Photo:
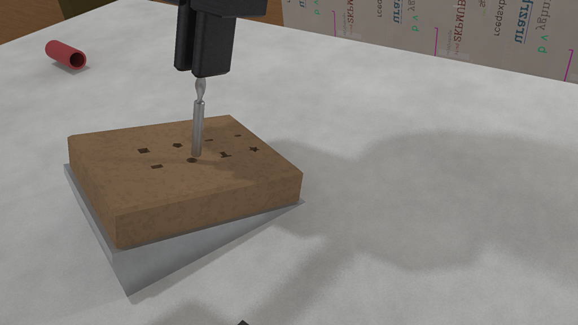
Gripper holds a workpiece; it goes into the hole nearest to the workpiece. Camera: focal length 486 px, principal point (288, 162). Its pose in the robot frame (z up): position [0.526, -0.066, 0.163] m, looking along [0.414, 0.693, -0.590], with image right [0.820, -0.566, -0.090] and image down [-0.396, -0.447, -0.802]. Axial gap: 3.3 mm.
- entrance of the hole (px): (191, 160)
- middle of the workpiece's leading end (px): (196, 155)
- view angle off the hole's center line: 62 deg
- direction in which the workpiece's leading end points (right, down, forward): [-0.14, 0.88, 0.46]
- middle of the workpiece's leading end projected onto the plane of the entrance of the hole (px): (195, 161)
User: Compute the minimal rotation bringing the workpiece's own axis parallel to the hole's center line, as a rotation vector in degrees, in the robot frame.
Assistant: [0, -1, 0]
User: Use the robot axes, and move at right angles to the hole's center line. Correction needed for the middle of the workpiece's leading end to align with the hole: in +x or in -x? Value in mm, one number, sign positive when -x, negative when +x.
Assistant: 1.1
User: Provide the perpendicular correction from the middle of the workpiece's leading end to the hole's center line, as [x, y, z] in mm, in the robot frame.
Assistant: [-1.1, 1.7, 0.3]
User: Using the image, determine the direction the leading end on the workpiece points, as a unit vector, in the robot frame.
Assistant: [-0.28, 0.01, -0.96]
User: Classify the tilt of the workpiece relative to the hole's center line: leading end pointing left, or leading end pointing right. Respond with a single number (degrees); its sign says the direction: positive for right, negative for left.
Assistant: -1
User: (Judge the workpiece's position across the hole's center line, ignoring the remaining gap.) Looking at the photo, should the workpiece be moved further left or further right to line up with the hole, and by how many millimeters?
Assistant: Further left, 1.8 mm
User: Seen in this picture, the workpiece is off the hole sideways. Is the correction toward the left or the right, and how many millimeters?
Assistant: Toward the left, 1.8 mm
